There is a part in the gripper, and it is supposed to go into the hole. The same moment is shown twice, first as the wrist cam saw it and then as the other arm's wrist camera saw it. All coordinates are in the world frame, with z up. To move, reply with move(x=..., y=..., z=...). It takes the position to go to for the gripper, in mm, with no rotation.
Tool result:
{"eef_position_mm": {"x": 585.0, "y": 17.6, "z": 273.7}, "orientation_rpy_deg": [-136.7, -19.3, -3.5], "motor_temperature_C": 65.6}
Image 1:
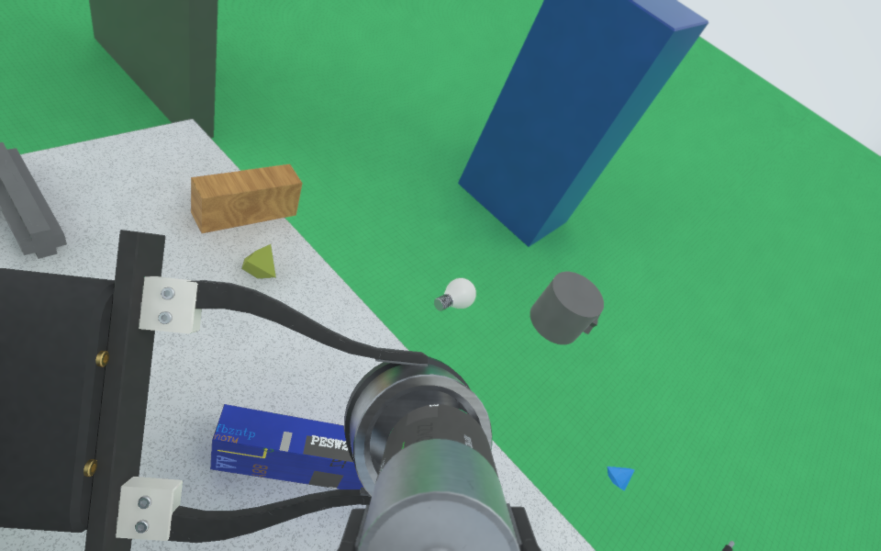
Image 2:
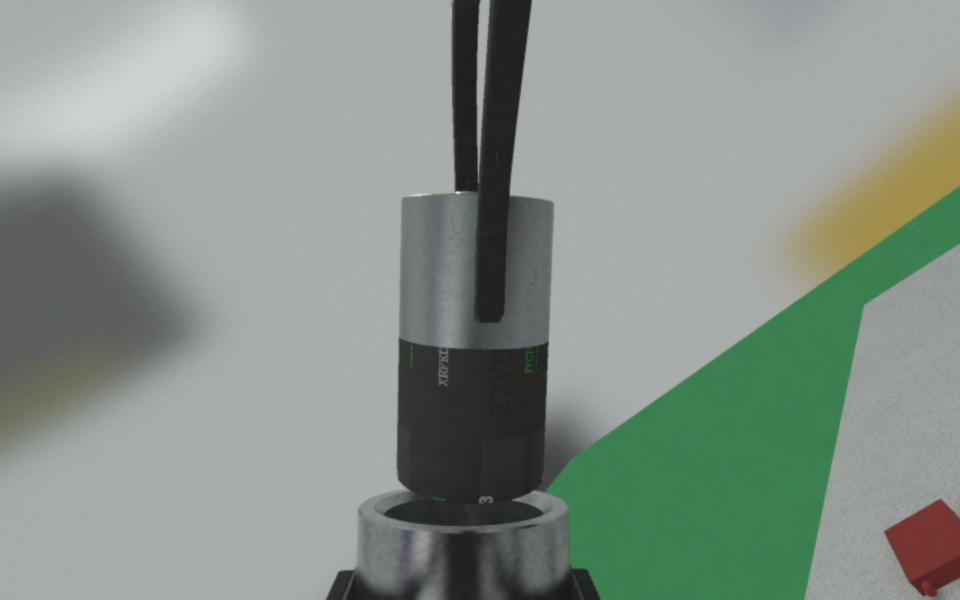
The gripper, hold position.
move(x=585.0, y=17.6, z=273.7)
